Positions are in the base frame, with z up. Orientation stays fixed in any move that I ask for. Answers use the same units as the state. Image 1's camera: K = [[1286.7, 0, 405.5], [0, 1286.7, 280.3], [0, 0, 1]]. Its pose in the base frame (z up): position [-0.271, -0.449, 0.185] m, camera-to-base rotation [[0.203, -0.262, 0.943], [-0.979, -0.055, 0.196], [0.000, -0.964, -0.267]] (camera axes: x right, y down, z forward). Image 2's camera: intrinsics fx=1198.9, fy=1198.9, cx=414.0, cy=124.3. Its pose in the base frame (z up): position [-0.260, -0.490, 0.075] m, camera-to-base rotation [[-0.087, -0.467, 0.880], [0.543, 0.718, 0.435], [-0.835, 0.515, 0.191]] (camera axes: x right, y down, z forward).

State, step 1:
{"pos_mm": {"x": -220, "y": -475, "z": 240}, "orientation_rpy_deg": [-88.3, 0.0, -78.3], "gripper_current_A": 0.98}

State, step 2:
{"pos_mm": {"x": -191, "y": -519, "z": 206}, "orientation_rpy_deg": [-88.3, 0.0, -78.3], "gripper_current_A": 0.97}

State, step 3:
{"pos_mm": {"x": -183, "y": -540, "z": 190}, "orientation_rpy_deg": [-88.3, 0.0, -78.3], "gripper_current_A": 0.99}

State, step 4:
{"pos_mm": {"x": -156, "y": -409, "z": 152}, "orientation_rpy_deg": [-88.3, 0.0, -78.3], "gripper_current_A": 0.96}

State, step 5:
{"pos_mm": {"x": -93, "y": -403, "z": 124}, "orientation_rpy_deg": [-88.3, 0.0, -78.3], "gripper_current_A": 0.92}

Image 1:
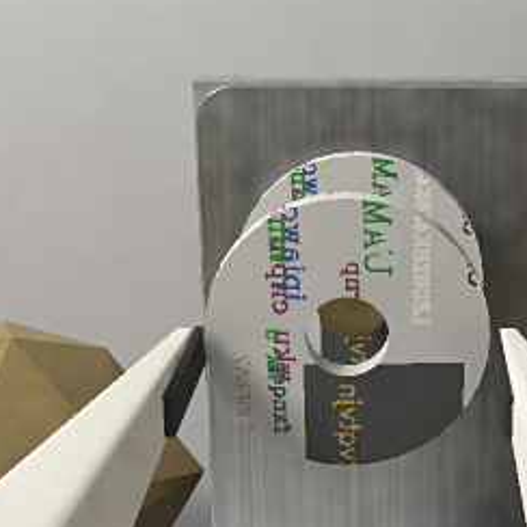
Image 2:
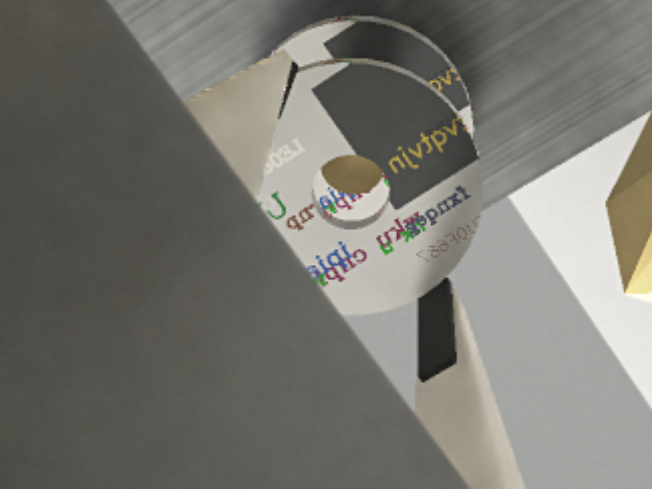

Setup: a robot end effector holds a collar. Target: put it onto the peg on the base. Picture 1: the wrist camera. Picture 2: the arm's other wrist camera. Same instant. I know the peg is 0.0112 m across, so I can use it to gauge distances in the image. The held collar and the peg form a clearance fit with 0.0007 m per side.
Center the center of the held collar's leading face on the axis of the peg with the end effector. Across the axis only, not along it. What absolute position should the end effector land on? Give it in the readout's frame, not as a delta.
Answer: {"x": -93, "y": -403, "z": 124}
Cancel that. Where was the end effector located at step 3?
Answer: {"x": -183, "y": -540, "z": 190}
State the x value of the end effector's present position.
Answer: -93 mm
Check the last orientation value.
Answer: [-88.3, 0.0, -78.3]
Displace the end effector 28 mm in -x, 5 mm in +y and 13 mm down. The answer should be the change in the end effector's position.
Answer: {"x": -28, "y": 5, "z": -13}
